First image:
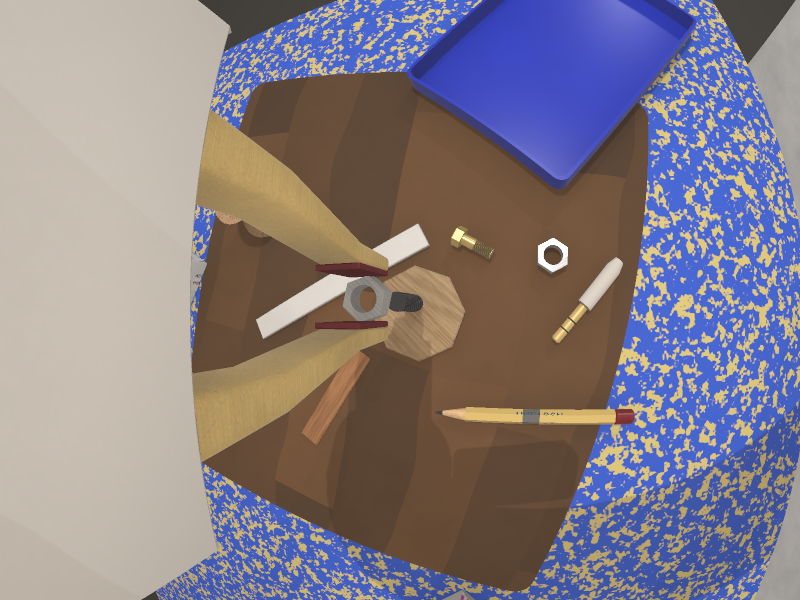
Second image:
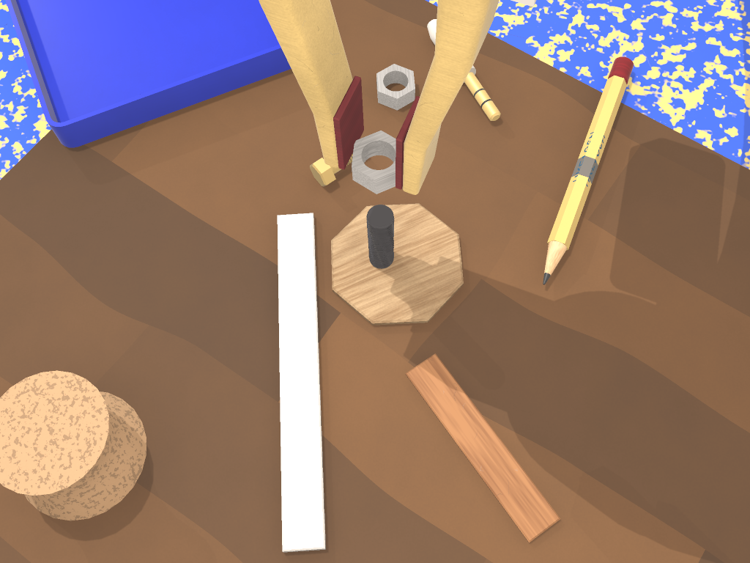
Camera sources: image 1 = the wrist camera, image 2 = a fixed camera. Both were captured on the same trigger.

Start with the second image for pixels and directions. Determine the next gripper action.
It's lined up and straight, so push it straight on.
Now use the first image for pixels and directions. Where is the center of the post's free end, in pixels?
[395, 301]
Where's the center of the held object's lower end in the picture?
[371, 299]
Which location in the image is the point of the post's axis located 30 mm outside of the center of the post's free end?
[377, 299]
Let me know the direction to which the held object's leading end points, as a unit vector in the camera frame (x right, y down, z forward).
[0.31, 0.00, 0.95]
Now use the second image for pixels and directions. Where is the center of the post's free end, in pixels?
[380, 215]
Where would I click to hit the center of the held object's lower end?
[379, 169]
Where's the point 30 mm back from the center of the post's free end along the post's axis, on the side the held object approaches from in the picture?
[379, 179]
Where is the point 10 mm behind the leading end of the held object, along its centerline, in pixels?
[378, 155]
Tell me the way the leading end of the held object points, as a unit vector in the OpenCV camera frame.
[0.01, 0.41, 0.91]
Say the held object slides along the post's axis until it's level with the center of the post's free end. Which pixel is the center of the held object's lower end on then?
[380, 216]
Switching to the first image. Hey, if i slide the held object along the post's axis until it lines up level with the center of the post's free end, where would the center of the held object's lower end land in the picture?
[395, 301]
